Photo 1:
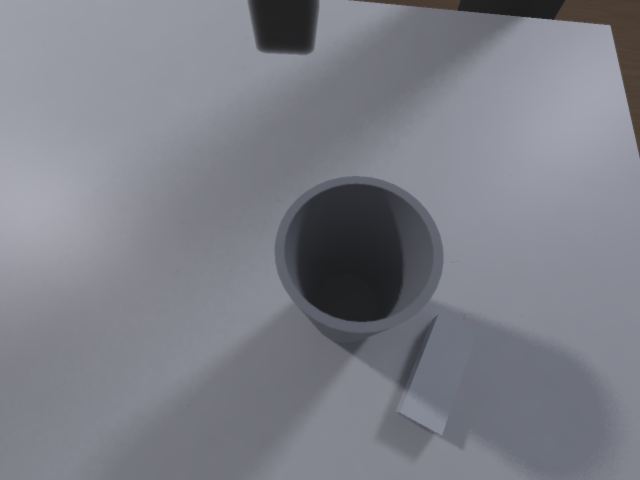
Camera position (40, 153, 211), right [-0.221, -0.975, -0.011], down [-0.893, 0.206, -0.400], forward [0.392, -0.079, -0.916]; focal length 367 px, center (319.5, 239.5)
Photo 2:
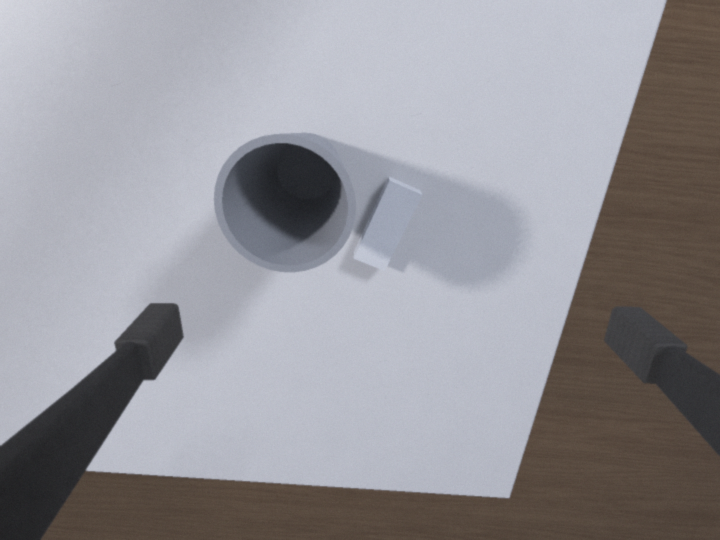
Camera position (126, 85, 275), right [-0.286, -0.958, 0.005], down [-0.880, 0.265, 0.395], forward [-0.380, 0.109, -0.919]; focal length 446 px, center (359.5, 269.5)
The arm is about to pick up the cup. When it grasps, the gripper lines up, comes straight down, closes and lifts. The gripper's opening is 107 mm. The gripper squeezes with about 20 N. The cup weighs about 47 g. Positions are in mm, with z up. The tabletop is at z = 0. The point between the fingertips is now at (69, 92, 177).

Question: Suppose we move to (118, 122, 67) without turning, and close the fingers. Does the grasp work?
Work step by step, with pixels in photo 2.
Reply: Open fingertips: (163, 121) and (404, 123)
Their height above the table: 67 mm
Way in: clear.
The fingers overlap it by 22 mm from their tips.
They meet a corner or a slope.
That's too steep for friction to hold.
Answer: No

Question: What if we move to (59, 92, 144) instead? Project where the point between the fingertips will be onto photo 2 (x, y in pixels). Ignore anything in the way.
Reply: (396, 299)

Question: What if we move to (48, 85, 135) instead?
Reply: (420, 309)

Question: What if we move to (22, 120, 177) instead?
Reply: (344, 478)

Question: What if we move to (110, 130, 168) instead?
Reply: (199, 205)

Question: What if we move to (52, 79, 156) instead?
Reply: (444, 325)

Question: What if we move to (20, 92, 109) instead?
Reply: (412, 339)

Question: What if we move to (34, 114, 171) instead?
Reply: (352, 430)

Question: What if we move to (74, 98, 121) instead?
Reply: (365, 239)
